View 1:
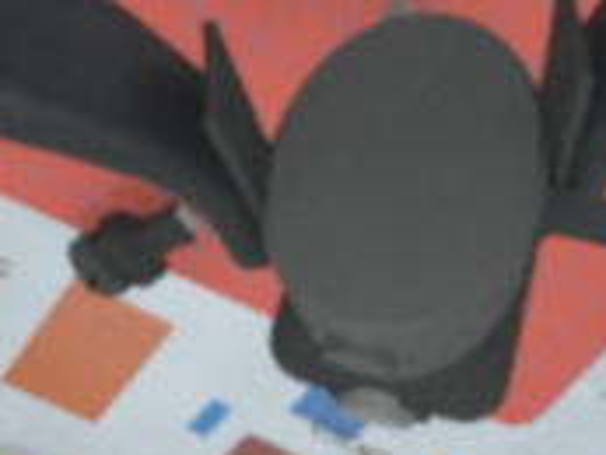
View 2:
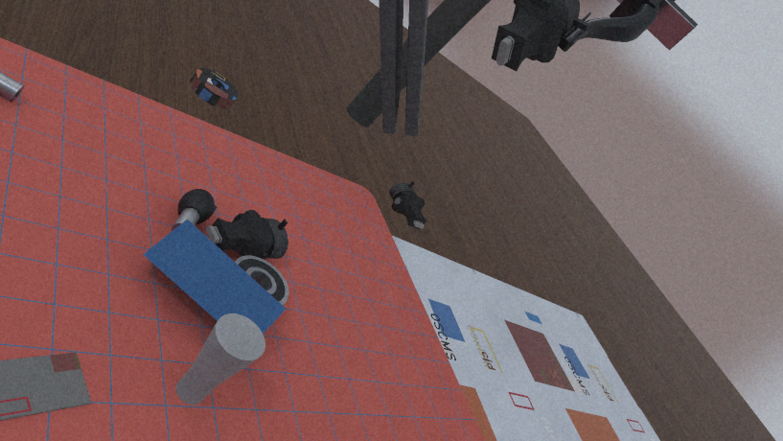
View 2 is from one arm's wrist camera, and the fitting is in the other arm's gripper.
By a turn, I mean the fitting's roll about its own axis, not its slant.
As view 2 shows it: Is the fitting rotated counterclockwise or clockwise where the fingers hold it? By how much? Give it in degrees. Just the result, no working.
21° counterclockwise
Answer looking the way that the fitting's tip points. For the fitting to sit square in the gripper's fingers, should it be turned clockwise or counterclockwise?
Counterclockwise
